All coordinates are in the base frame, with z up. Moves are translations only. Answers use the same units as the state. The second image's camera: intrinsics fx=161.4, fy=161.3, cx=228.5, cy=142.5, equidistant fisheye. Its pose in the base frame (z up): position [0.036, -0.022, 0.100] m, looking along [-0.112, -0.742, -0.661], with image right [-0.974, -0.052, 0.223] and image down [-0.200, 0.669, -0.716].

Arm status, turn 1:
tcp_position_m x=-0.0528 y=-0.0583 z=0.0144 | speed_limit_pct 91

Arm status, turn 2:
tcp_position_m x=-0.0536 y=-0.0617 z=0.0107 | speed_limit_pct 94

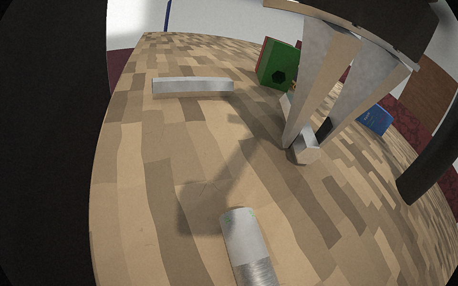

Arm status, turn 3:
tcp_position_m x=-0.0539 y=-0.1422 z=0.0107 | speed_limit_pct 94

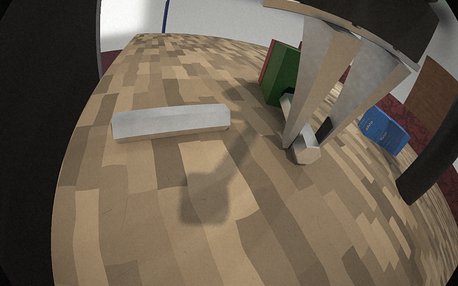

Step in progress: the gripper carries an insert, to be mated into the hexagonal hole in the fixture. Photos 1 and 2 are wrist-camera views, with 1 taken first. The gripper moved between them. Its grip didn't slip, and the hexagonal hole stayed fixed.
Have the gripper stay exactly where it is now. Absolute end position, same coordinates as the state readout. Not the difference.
x=-0.0539 y=-0.1422 z=0.0107

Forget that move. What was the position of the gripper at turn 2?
x=-0.0536 y=-0.0617 z=0.0107
